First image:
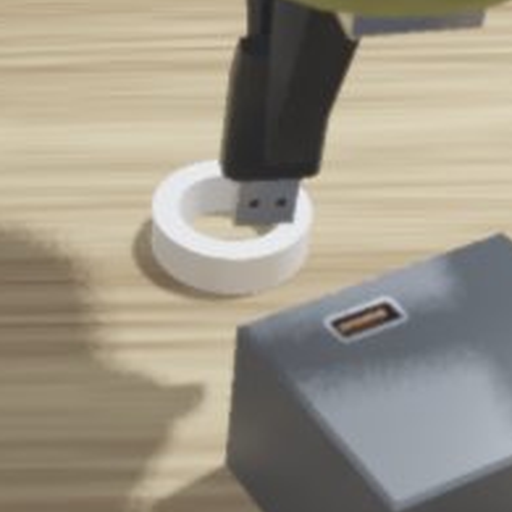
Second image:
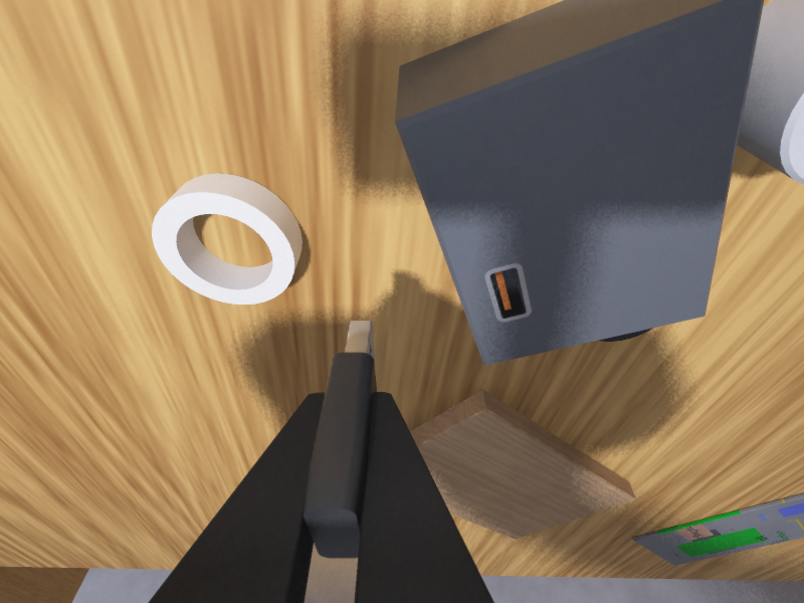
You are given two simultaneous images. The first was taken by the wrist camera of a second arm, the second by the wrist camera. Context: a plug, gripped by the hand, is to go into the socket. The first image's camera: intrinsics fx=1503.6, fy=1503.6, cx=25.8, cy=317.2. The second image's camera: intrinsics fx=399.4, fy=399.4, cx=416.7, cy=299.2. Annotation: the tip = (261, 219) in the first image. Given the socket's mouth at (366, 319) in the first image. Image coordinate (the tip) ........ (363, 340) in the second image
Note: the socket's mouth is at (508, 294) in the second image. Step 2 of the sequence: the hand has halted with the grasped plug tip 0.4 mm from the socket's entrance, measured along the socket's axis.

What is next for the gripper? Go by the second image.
Swing the plug's rear end 2 degrees farther from the camera, pivoting on its tip. Turn it 19 degrees counterclockwise, as seen from its rear end. Shift the plug 31.0 mm right and 10.3 mm closer to the camera. Then slide it straight in.

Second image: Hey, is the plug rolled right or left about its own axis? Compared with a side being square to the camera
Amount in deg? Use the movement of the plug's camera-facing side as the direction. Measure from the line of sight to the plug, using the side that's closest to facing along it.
left, 10 degrees
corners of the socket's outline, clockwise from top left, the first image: (328, 321), (387, 300), (404, 317), (344, 339)
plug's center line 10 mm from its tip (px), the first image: (267, 178)
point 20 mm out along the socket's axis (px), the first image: (380, 233)
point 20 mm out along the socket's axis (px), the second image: (531, 374)
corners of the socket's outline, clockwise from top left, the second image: (489, 274), (516, 266), (526, 313), (502, 319)
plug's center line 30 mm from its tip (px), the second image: (344, 472)
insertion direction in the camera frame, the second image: [-0.01, -0.66, 0.75]
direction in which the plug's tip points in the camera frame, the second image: [-0.01, -0.63, 0.78]
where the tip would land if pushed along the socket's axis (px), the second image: (363, 338)
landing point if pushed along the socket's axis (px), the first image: (261, 221)
